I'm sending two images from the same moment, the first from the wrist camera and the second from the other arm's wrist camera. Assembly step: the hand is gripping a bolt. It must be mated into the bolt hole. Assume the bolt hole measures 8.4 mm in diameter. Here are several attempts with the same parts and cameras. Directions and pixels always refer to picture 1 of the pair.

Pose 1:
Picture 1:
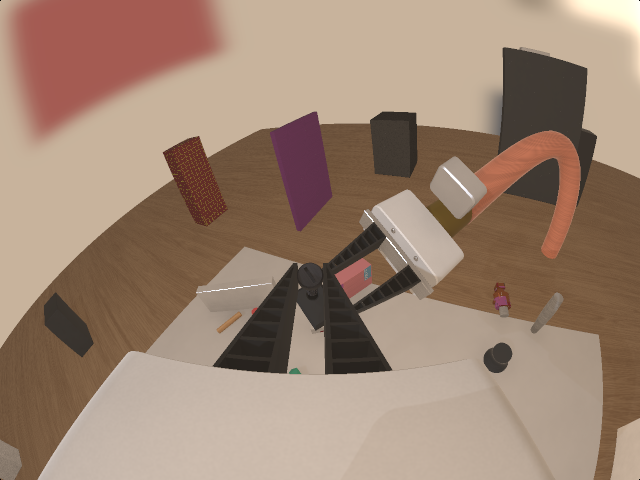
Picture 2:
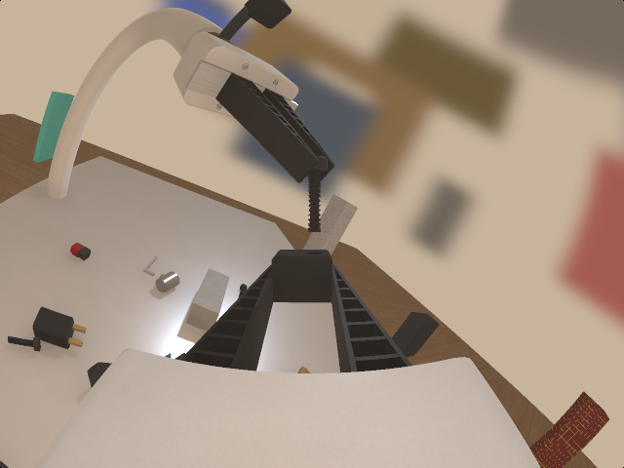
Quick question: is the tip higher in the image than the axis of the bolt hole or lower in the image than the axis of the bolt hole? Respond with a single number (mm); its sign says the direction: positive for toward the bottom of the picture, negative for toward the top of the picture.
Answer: 0
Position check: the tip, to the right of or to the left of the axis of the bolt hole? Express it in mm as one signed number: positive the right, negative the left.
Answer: 0
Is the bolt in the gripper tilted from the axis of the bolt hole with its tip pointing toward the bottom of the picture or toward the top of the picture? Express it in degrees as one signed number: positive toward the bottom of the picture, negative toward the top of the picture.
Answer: 0
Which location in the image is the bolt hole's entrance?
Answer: (312, 294)

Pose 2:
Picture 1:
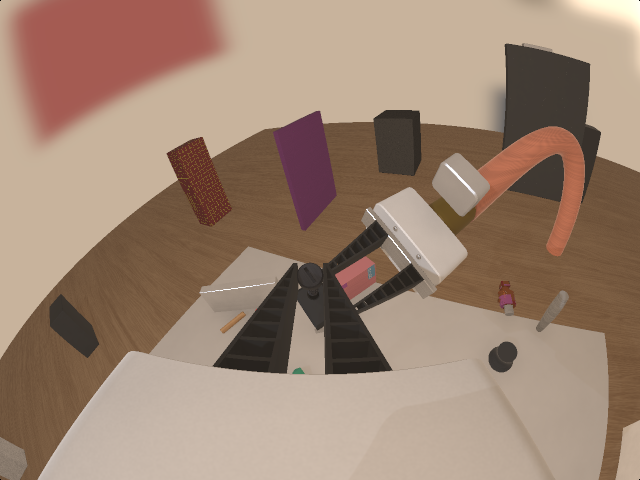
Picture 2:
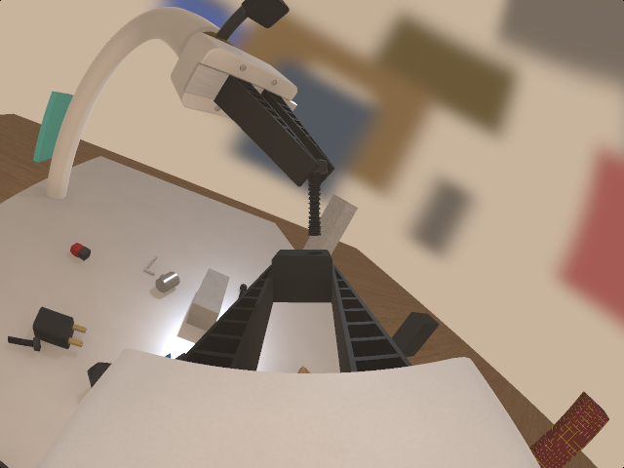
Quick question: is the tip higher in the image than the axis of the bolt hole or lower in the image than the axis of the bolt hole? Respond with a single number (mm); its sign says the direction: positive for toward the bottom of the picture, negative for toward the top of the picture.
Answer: 0
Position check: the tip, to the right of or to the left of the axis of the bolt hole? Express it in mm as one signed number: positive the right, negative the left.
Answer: 0
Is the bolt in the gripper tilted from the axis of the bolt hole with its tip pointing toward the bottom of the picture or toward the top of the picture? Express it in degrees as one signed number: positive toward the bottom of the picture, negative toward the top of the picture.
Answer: 0
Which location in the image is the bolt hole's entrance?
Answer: (313, 293)
